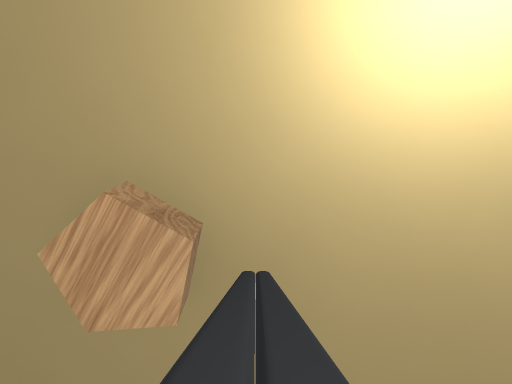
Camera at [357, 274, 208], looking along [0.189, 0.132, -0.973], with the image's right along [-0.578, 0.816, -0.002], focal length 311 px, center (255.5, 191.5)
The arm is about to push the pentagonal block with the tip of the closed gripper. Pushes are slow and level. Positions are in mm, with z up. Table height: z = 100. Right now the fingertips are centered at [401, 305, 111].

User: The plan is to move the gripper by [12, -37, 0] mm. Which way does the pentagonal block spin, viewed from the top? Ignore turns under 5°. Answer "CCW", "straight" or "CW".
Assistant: CCW

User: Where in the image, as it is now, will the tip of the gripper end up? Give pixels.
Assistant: [146, 249]

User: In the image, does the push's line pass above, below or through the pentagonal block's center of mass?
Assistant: Above it
